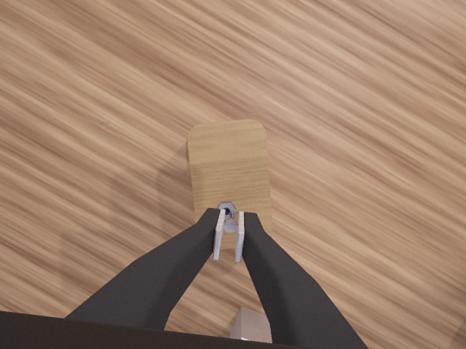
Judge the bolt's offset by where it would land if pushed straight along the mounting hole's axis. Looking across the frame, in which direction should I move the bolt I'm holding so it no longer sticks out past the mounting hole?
To the left.
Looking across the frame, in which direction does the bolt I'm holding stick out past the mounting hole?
To the right.
